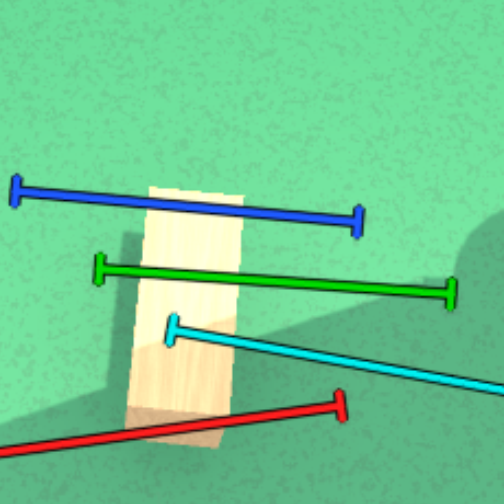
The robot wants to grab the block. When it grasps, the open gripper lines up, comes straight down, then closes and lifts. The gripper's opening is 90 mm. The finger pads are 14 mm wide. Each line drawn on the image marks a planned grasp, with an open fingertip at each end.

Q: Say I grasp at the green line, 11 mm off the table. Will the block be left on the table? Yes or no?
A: No
